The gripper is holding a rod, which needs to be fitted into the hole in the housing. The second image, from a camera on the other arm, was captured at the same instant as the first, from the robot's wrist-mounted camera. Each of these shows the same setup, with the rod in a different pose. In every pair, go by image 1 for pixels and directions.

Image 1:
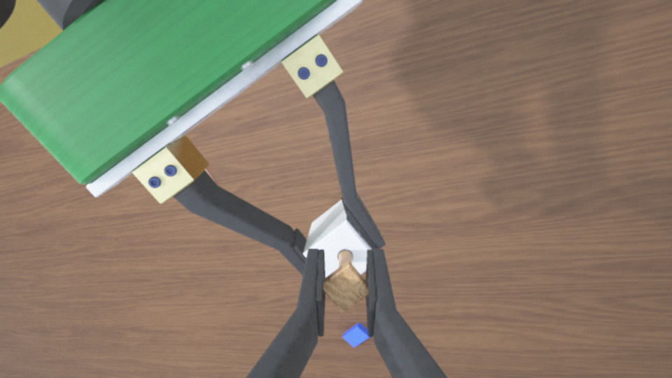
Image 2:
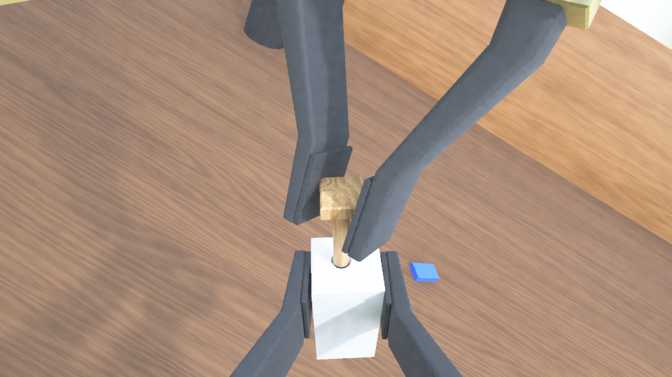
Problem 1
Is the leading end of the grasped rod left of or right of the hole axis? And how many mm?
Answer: 0 mm

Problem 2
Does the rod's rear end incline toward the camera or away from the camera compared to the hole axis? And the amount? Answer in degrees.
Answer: 0.0 degrees
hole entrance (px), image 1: (345, 256)
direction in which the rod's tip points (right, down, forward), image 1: [0.02, -0.17, 0.99]

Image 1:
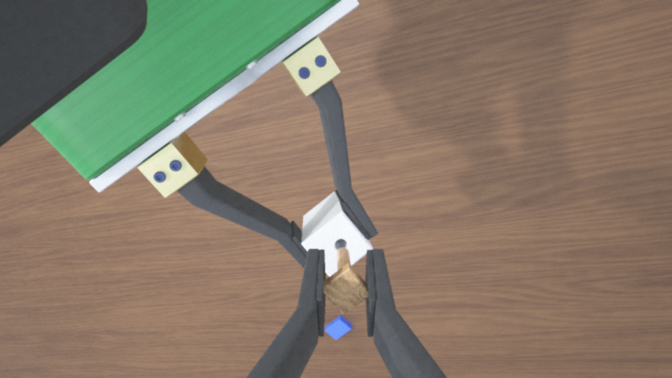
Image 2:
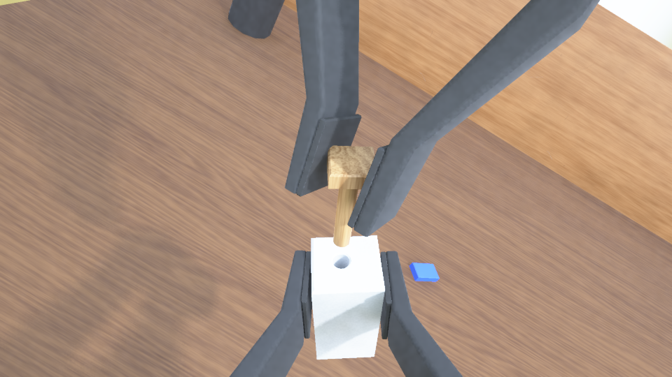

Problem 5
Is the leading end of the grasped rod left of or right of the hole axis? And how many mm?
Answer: 0 mm

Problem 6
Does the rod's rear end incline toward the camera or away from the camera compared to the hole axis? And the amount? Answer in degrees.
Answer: away, 3.2 degrees
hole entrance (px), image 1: (341, 245)
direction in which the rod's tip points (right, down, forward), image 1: [-0.01, -0.24, 0.97]

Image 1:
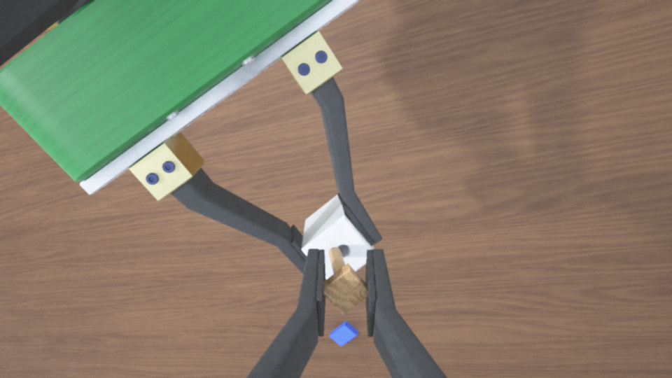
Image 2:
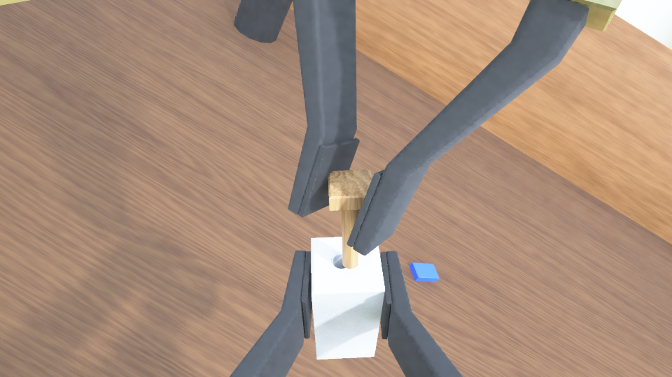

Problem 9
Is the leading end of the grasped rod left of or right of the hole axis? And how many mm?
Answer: left, 4 mm

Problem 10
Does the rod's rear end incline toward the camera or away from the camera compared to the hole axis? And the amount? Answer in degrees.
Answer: away, 5.8 degrees
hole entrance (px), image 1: (343, 251)
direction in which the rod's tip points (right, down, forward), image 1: [-0.13, -0.25, 0.96]

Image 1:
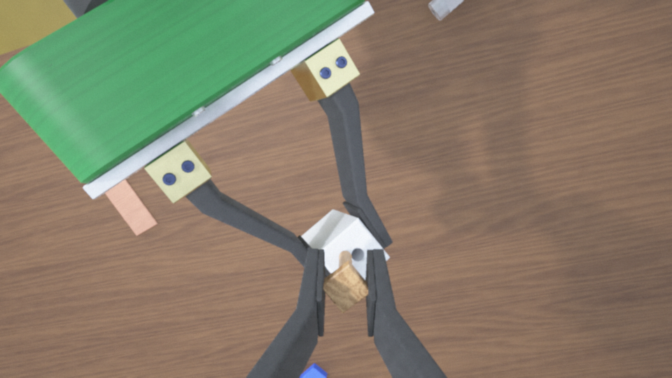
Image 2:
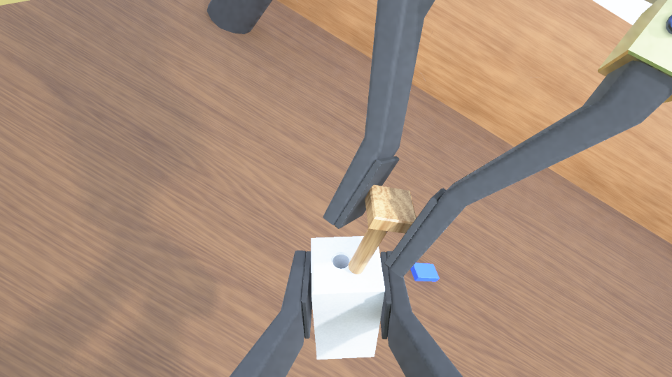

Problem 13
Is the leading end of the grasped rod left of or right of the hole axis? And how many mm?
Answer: left, 6 mm

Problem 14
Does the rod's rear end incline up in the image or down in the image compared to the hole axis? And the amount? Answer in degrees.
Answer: down, 8.4 degrees
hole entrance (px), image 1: (358, 254)
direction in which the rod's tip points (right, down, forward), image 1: [0.02, -0.17, 0.99]

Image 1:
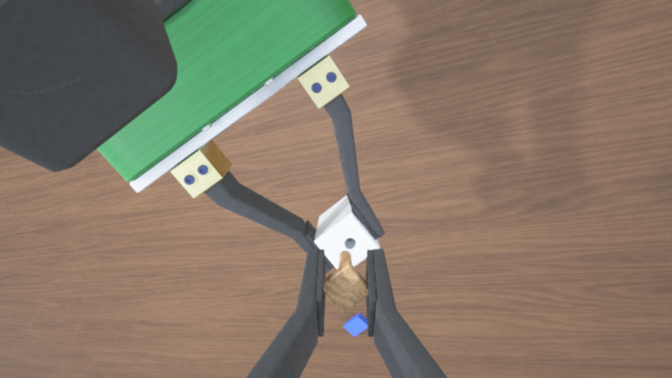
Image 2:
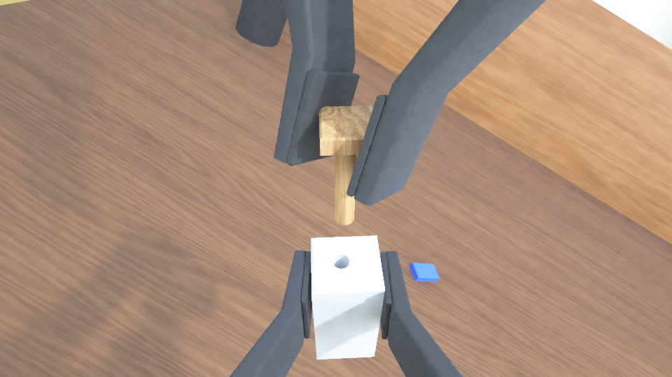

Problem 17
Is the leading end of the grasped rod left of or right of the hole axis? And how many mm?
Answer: left, 3 mm

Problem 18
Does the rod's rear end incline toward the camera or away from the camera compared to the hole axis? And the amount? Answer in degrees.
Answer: 0.0 degrees
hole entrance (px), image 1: (350, 243)
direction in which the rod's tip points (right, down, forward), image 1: [0.02, -0.17, 0.99]
